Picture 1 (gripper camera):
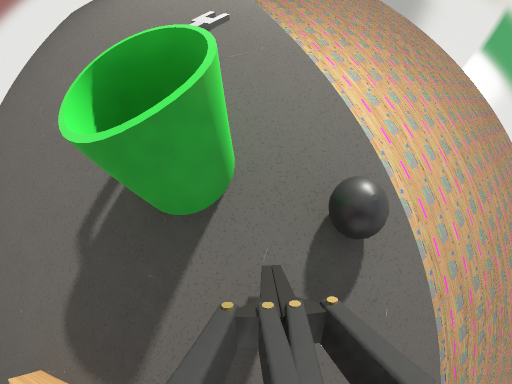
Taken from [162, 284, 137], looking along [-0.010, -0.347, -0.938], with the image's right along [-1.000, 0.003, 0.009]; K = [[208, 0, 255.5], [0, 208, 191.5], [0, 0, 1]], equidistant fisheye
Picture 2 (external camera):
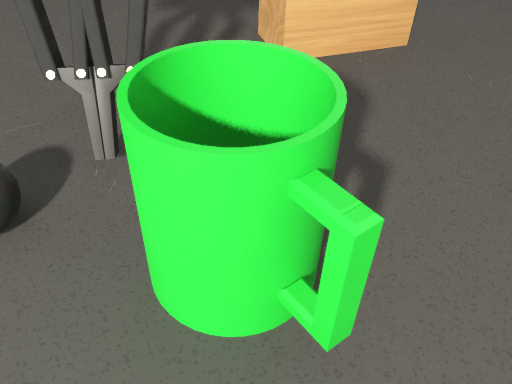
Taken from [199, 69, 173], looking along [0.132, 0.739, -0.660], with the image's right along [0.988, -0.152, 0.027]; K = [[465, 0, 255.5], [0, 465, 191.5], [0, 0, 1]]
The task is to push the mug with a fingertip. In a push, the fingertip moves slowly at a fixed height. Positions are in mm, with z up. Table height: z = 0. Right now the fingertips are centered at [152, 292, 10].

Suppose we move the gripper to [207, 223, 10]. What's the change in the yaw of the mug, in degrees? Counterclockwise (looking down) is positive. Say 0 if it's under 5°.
0

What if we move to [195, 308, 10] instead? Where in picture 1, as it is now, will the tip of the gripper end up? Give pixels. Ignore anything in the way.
[199, 302]

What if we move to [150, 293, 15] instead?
[275, 280]

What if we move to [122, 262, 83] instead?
[377, 188]
